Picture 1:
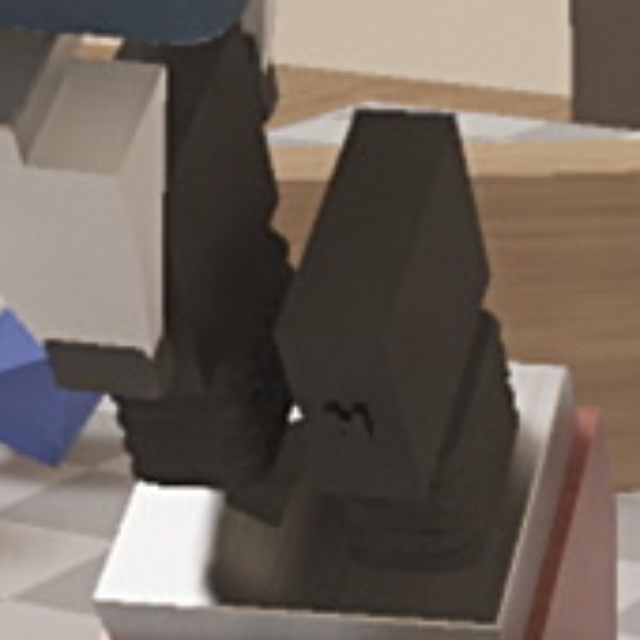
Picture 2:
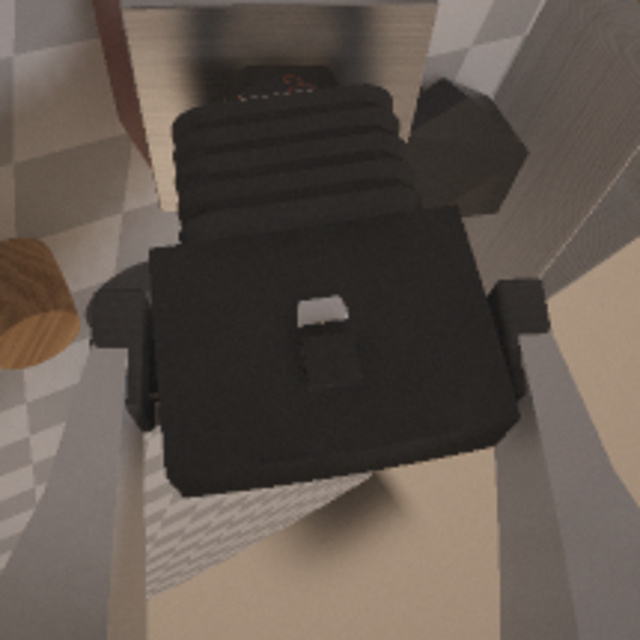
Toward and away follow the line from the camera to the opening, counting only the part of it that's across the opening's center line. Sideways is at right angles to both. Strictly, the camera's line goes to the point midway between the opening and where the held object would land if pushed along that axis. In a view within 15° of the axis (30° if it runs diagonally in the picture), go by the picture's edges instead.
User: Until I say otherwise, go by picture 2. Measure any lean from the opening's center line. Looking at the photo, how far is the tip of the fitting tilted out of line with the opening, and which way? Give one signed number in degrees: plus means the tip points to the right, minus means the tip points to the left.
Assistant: -6.4°

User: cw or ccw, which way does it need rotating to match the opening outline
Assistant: cw

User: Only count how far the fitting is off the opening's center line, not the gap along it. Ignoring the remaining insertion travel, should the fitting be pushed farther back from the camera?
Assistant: Yes.

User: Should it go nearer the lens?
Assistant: No

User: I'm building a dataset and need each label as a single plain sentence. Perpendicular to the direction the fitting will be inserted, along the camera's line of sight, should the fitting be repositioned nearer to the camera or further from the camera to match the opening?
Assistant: It should be repositioned further from the camera.

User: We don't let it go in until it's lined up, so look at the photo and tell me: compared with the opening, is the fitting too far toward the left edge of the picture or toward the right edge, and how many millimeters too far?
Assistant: Toward the left edge, 1.9 mm

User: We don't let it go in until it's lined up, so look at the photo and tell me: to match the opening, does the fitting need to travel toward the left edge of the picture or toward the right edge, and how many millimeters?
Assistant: Toward the right edge, 1.9 mm
